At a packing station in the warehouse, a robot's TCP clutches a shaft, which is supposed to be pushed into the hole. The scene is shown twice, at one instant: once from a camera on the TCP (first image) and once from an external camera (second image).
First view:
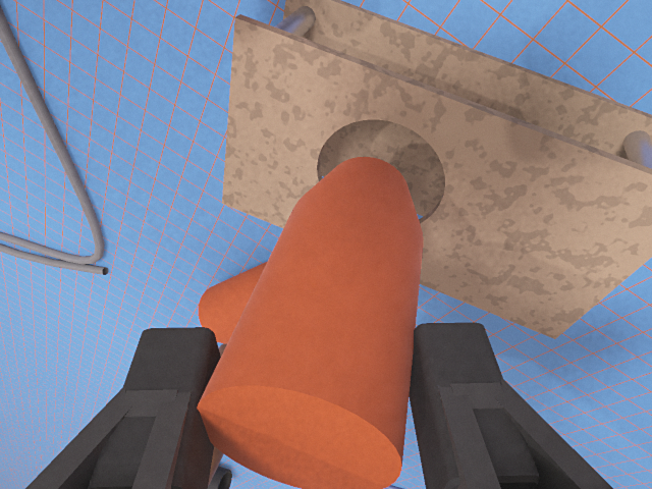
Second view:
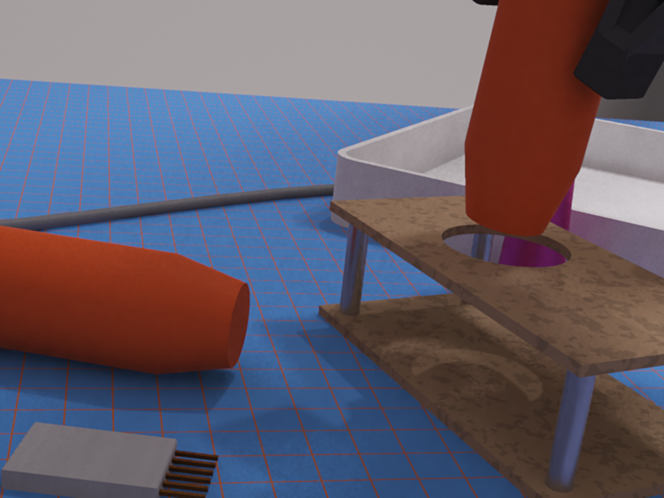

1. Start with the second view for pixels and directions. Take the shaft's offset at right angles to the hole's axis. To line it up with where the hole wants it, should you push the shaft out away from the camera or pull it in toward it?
Pull in
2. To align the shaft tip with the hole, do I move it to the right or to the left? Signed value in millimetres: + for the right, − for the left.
+1.1
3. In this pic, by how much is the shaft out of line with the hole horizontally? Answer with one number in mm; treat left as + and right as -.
+1.1 mm
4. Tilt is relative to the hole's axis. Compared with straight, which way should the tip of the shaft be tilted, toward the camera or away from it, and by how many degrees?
Toward the camera, 2°
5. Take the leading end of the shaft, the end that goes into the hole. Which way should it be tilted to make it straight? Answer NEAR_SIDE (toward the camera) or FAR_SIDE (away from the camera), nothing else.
NEAR_SIDE
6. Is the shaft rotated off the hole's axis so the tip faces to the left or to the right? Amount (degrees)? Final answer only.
Left, 5°
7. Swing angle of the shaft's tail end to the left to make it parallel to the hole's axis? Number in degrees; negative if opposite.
+5
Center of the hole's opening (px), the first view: (378, 180)
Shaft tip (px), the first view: (366, 193)
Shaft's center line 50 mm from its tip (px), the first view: (304, 413)
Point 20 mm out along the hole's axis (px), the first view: (353, 239)
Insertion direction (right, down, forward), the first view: [0.31, -0.65, 0.70]
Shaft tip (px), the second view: (504, 220)
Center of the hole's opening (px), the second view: (506, 244)
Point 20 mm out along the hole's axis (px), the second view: (520, 155)
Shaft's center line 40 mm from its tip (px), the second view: (553, 38)
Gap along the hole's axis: 5.2 mm
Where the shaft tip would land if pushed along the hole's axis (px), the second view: (501, 243)
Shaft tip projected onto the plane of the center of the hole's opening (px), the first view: (372, 180)
